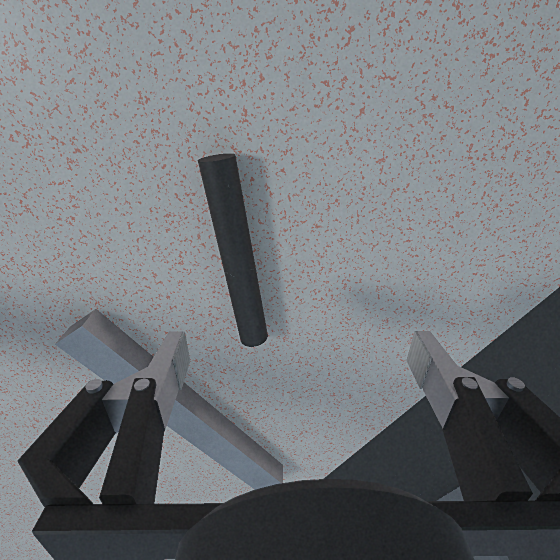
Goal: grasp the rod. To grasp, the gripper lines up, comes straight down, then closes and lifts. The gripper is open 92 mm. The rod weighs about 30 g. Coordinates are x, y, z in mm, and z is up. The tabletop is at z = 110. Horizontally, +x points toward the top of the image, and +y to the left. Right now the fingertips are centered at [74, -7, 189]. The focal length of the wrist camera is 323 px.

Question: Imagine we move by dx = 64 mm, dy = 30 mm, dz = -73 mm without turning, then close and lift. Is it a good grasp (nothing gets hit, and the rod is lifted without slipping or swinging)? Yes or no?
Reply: Yes

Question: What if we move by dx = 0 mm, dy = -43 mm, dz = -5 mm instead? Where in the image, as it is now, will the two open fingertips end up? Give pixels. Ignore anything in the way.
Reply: [292, 337] and [505, 336]

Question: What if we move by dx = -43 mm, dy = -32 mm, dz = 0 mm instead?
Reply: [267, 413] and [457, 412]

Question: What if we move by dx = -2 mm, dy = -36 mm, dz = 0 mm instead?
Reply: [275, 349] and [494, 348]

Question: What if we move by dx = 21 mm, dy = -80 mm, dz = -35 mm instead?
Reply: [367, 262] and [559, 262]

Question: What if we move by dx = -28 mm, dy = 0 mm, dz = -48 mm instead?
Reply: [213, 326] and [371, 326]

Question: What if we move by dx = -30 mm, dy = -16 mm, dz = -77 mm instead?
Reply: [245, 301] and [383, 301]

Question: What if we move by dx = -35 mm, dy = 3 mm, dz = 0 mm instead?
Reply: [192, 403] and [388, 402]

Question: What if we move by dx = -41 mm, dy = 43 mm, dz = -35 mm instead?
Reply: [136, 359] and [298, 358]
